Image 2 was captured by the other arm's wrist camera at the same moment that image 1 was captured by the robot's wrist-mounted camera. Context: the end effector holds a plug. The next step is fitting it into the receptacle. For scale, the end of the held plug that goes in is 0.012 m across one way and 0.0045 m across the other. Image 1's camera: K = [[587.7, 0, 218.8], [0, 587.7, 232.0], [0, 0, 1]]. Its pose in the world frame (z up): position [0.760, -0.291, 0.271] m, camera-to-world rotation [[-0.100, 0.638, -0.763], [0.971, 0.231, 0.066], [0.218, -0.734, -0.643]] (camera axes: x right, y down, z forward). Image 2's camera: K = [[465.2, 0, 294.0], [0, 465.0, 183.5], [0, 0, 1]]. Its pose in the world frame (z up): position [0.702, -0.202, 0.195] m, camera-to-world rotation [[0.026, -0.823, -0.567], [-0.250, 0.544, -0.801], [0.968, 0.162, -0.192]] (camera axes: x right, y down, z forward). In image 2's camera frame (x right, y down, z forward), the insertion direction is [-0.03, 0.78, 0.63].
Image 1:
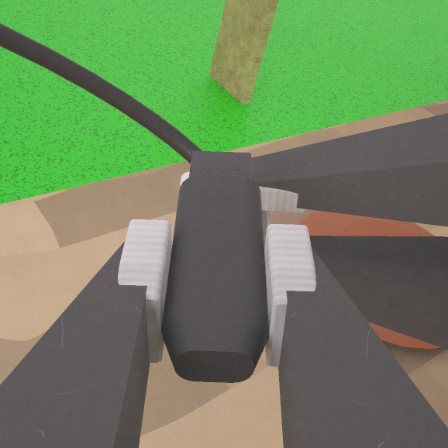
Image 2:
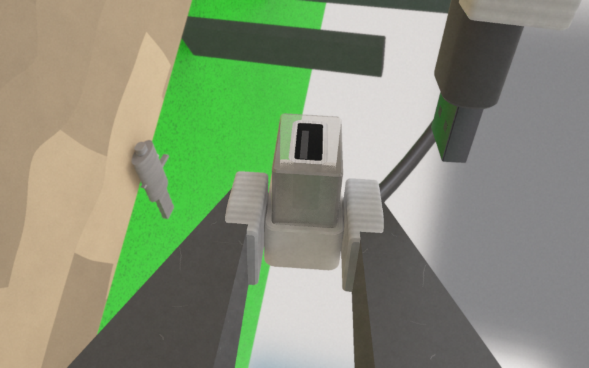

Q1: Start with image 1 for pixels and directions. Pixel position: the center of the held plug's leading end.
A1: (221, 160)
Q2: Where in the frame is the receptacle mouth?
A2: (223, 257)
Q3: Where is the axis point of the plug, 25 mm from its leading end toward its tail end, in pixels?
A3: (218, 238)
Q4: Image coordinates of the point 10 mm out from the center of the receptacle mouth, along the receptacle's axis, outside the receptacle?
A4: (222, 287)
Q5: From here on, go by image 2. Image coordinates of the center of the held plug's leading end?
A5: (447, 144)
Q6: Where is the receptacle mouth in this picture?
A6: (309, 140)
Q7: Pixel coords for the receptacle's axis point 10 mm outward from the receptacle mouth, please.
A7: (312, 94)
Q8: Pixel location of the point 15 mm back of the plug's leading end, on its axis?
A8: (468, 72)
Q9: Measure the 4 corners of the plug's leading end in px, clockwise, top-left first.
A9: (430, 127), (452, 128), (466, 164), (441, 162)
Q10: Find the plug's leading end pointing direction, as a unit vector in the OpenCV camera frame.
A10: [-0.03, 0.78, 0.63]
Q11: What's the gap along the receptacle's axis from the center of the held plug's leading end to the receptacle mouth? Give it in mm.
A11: 0 mm
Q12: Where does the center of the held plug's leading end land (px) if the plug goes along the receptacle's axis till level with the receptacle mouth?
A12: (447, 145)
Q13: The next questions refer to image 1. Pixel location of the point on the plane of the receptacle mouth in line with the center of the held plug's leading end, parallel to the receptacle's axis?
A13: (221, 160)
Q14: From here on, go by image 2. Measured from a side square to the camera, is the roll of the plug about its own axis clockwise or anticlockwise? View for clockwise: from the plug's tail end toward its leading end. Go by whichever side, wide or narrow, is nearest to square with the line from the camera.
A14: anticlockwise
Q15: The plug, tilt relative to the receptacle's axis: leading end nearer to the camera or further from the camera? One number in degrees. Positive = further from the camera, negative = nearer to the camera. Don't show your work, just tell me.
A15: 0
